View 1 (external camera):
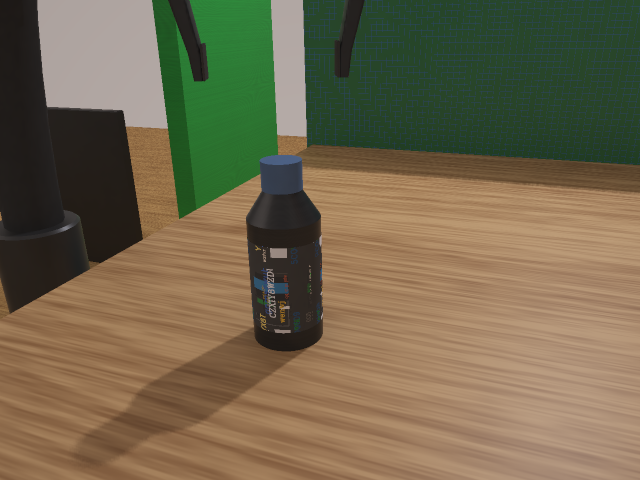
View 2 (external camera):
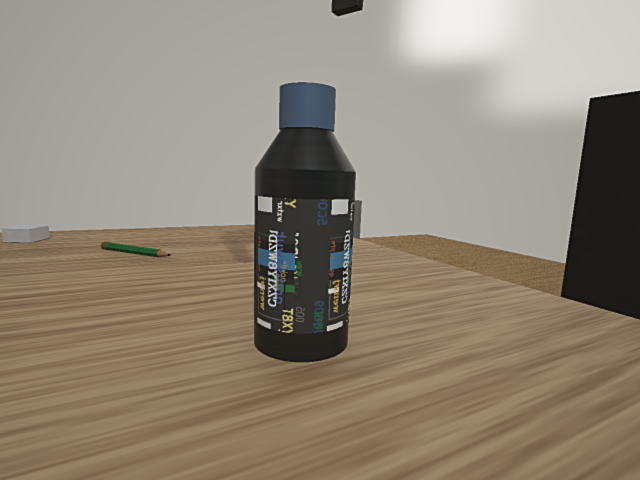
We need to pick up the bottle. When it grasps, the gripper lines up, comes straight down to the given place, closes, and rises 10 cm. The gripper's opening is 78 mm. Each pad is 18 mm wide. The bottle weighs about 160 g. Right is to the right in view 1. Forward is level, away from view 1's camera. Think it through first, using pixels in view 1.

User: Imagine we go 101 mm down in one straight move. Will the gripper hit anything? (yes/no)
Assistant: Path of the gripper's tip: (272, 78) to (279, 232)
Height above the table: 185 mm to 84 mm
Nothing is in the way.
Answer: no
